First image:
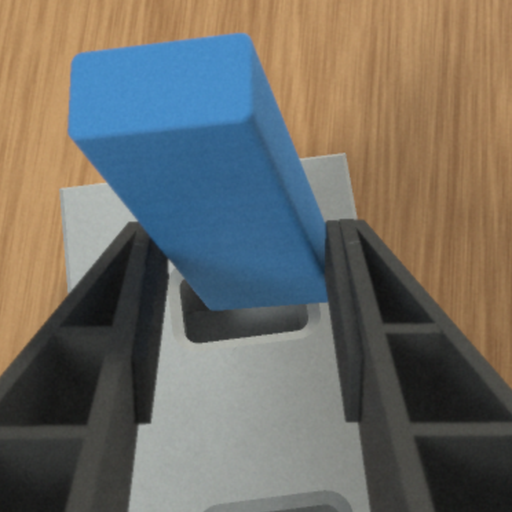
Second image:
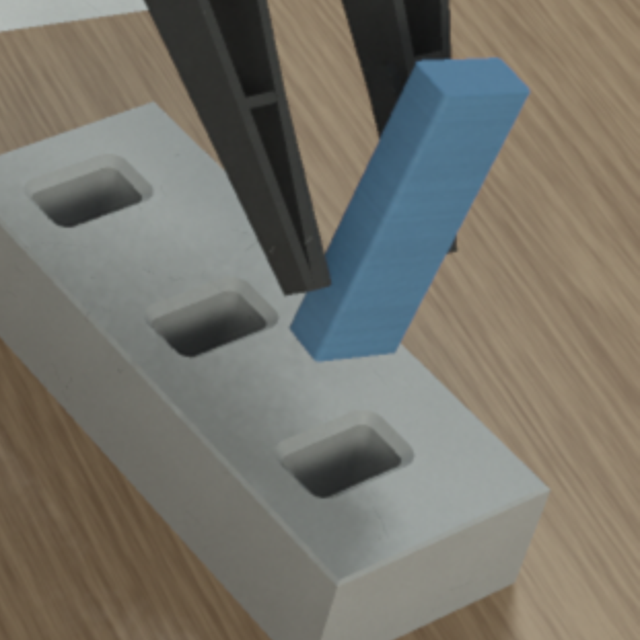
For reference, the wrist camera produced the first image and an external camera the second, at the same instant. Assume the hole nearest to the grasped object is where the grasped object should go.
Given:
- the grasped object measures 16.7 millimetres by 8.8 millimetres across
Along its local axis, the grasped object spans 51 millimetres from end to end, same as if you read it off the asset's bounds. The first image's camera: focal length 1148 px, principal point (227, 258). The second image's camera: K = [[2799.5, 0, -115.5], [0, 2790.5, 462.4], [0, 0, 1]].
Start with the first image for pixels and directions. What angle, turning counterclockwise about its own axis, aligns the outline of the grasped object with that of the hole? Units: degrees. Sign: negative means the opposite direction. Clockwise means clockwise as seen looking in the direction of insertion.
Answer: 7
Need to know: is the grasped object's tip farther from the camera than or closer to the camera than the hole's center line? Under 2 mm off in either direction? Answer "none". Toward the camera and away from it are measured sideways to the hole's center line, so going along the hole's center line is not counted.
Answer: Closer
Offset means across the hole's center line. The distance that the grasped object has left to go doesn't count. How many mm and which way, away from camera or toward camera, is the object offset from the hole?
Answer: 4.2 mm toward the camera.
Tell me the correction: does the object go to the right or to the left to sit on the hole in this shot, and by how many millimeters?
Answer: To the left, 3.6 millimeters
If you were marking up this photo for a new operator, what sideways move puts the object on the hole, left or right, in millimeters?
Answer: Left, 3.6 mm
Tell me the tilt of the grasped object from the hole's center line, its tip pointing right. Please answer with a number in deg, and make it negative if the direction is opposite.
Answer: 12
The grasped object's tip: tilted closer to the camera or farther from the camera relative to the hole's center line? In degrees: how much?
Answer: 0 degrees
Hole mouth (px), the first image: (243, 299)
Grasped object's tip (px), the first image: (270, 274)
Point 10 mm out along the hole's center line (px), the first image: (242, 277)
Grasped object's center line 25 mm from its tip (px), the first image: (226, 200)
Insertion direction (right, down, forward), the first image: [0.02, 0.35, 0.94]
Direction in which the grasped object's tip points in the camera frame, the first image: [0.22, 0.33, 0.92]
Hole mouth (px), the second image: (344, 453)
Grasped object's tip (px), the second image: (342, 340)
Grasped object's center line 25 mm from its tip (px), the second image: (403, 217)
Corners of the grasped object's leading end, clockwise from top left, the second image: (286, 326), (368, 318), (397, 354), (315, 363)
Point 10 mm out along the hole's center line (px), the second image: (357, 410)
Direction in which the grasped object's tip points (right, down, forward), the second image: [-0.27, 0.73, 0.63]
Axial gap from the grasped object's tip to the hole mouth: 23.0 mm
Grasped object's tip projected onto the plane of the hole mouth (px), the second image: (312, 441)
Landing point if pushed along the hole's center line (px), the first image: (267, 326)
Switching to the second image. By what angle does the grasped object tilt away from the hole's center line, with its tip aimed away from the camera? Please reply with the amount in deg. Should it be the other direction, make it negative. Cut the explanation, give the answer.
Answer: -8
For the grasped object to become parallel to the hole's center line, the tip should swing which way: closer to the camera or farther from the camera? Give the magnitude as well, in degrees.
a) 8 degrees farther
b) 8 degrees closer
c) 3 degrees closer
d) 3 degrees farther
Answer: a
